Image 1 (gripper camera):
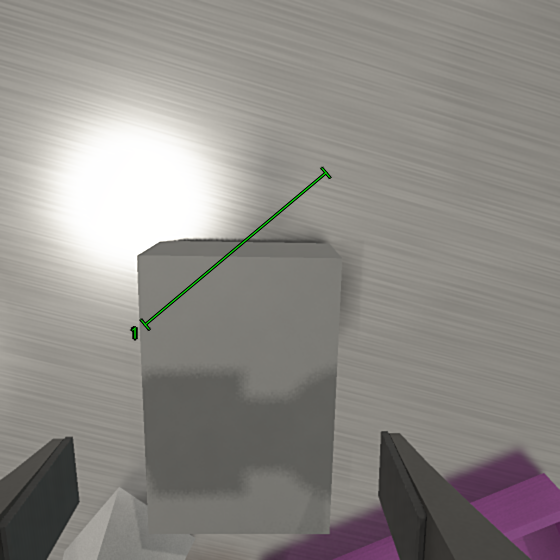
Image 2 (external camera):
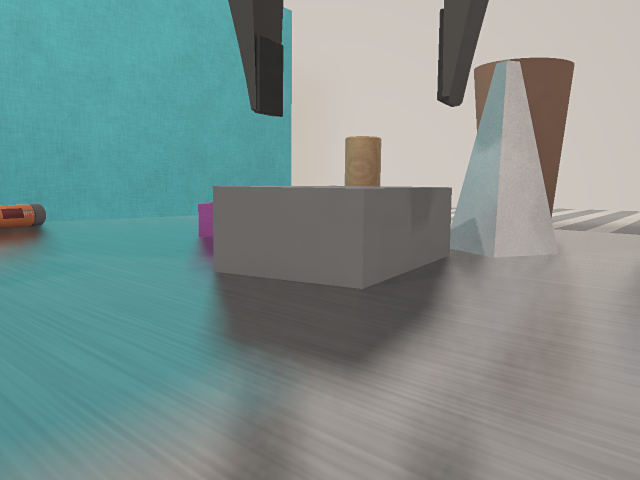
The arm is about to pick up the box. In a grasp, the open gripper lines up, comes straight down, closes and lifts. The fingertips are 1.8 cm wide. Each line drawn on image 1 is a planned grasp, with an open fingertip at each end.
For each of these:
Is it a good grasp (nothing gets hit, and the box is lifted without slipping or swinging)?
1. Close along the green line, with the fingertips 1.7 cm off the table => No.
